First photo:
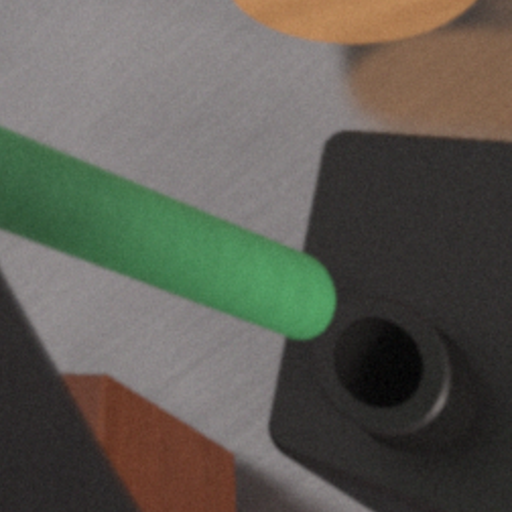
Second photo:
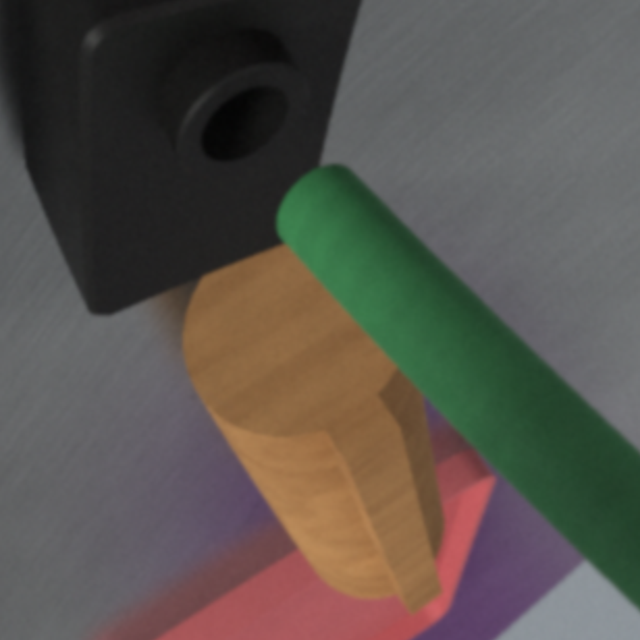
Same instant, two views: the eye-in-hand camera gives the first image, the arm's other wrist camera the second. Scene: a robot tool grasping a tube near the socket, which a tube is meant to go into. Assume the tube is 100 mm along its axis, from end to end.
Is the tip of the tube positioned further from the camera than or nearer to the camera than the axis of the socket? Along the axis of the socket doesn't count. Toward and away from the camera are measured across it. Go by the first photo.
Further
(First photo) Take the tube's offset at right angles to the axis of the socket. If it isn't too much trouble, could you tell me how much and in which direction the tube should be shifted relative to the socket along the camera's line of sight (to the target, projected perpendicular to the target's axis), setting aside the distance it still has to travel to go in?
4 mm toward the camera
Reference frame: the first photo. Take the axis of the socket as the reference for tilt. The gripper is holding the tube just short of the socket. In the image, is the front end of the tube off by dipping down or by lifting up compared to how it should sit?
up
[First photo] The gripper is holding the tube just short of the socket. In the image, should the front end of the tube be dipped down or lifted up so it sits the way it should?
down
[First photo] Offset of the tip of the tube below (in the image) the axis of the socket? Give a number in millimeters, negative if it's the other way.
-1
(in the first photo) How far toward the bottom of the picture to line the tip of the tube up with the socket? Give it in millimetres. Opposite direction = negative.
1
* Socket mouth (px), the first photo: [376, 361]
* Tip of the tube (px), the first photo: [295, 294]
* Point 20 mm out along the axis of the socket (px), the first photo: [279, 290]
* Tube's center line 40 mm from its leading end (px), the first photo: [48, 196]
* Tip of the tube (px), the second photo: [317, 205]
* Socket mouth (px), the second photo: [244, 124]
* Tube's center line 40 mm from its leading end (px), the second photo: [565, 459]
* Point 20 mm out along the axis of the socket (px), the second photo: [327, 259]
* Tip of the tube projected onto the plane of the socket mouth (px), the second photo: [271, 130]
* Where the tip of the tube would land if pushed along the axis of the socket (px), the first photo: [350, 334]
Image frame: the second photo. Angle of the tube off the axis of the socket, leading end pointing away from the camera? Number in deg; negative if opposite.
7
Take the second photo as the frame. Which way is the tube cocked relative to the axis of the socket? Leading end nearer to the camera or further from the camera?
Further
